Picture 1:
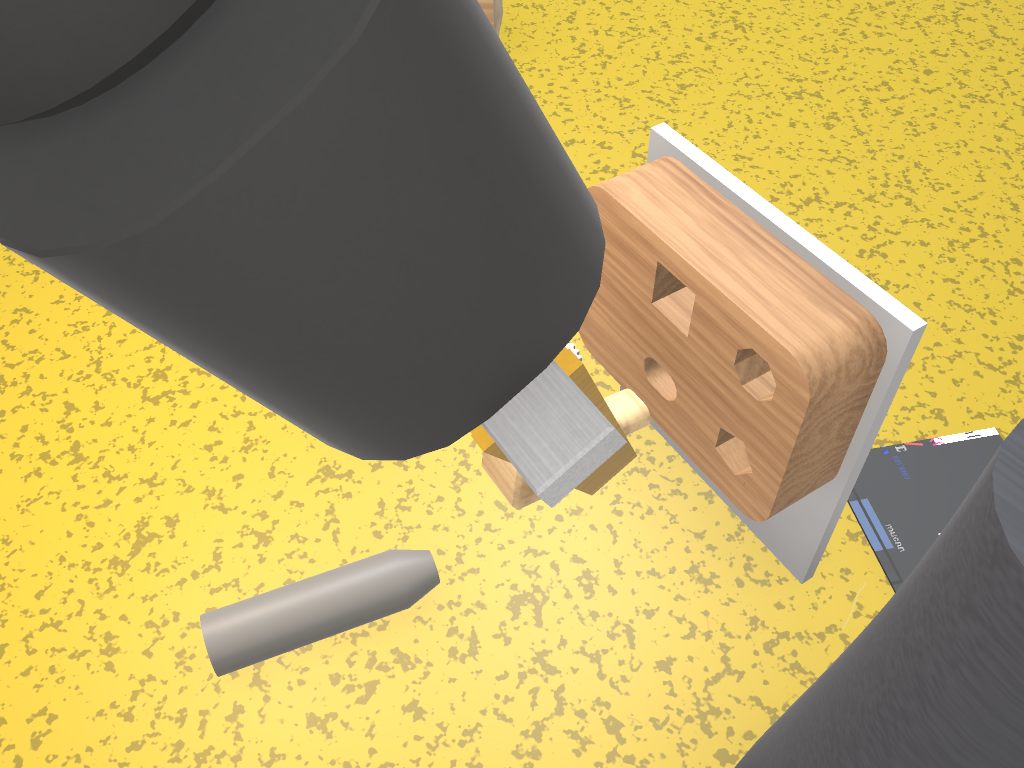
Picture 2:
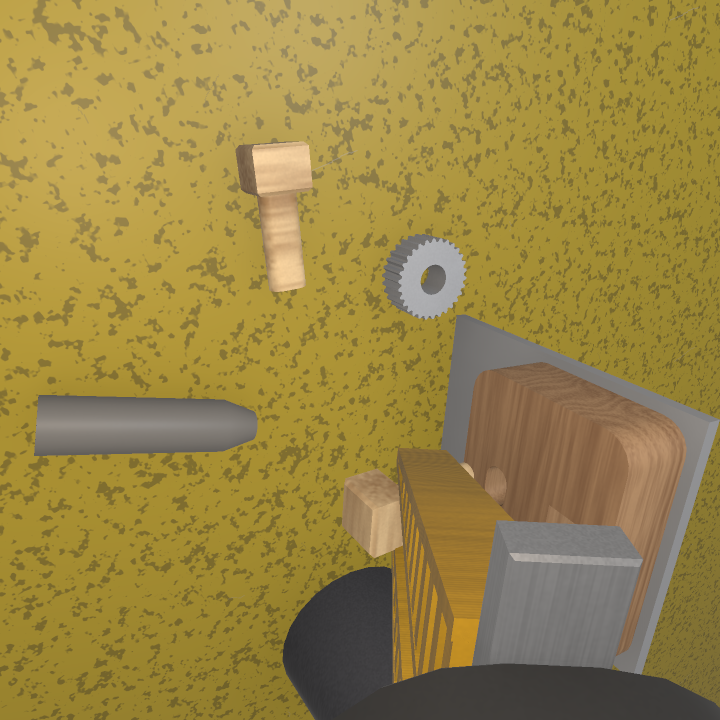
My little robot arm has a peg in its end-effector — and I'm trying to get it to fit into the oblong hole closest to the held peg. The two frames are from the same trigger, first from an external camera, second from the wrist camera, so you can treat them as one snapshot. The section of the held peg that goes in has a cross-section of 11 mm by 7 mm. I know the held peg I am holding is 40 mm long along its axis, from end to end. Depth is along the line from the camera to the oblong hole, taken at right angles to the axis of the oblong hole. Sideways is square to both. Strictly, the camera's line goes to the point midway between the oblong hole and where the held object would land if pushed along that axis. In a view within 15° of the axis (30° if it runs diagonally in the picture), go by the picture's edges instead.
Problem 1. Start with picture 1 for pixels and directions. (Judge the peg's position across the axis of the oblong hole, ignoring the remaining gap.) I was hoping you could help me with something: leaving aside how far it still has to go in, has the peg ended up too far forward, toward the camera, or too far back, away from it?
back

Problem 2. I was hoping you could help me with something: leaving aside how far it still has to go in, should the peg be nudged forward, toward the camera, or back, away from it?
forward

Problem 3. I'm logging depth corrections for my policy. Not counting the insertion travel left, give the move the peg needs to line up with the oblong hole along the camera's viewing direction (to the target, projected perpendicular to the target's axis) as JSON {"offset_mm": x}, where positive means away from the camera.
{"offset_mm": -5.7}

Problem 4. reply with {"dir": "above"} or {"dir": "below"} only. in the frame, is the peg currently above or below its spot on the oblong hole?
{"dir": "below"}

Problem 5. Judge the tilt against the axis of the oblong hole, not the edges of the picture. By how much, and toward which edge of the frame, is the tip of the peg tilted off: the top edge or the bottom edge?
4° toward the bottom edge

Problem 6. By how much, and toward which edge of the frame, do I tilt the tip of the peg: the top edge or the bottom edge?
4° toward the top edge

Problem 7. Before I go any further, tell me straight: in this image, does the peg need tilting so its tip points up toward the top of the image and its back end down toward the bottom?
Yes

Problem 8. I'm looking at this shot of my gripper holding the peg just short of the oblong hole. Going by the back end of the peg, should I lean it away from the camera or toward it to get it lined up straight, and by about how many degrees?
Away from the camera, 5°

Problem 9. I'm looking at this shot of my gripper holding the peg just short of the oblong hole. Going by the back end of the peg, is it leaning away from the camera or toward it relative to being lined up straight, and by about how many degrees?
Toward the camera, 5°
